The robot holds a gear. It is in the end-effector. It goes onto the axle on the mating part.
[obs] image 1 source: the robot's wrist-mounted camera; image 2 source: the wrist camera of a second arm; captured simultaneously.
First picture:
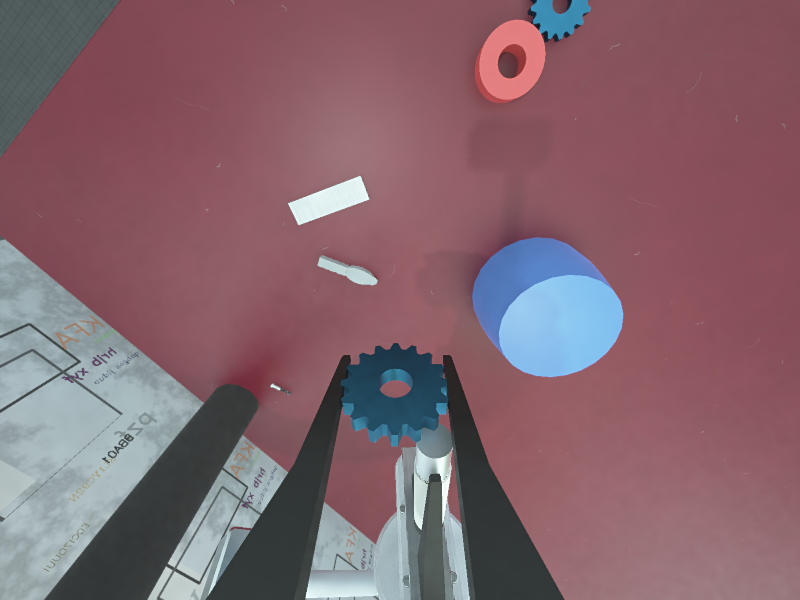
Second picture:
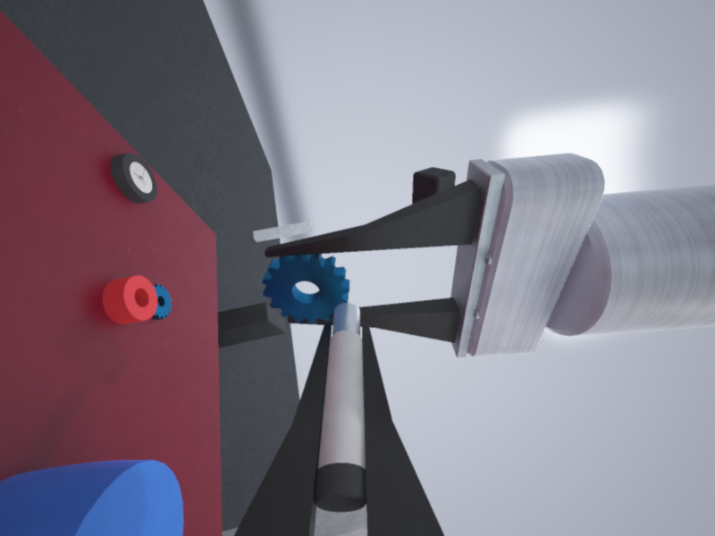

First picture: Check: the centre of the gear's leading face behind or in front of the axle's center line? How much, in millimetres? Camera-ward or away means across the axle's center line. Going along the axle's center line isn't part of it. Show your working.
The first picture: leading end at [395, 394], axle at [434, 439]
The second picture: leading end at [306, 292], axle at [347, 312]
Let g be the gap along the axis, d the offset away from the first picture's camera, and s the offset to the right in the first picture
s ≈ -15.5 mm
In the first picture it looks 15.5 mm out along the axis: 0.49 g + 0.87 d + 0.11 s = 15.5
In the second picture it looks 9.4 mm out along the axis: 0.7 g - 0.11 d - 0.7 s = 9.4
Solving: g = 1.0 mm, d = 19.2 mm
Answer: 19.2 mm behind
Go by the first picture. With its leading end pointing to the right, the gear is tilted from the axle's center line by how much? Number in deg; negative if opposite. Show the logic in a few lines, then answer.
Leading end at [395, 394]
10 mm back along its center line: [395, 379]
If it were straight, that would be at [394, 378]
The difference has a component of 0.6 px to the right
At about 2.46 px/mm, that's 0.6 / 2.46 = 0.2 mm
Its tail end leans asin(0.2 / 10) = 1° that way, so its leading end points to the left
Answer: -1
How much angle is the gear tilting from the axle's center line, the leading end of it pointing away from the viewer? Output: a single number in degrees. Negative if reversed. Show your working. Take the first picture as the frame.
Leading end at [395, 394]
10 mm back along its center line: [395, 379]
If it were straight, that would be at [394, 378]
The difference has a component of 0.3 px toward the viewer
At about 1.98 px/mm, that's 0.3 / 1.98 = 0.2 mm
Its tail end leans asin(0.2 / 10) = 1° that way, so its leading end points away from the viewer
Answer: +1
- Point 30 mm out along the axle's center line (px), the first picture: [438, 389]
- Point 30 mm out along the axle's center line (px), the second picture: [348, 278]
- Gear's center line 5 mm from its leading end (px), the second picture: [307, 286]
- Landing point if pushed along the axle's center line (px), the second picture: [305, 293]
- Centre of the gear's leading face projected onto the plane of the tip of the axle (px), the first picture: [395, 395]
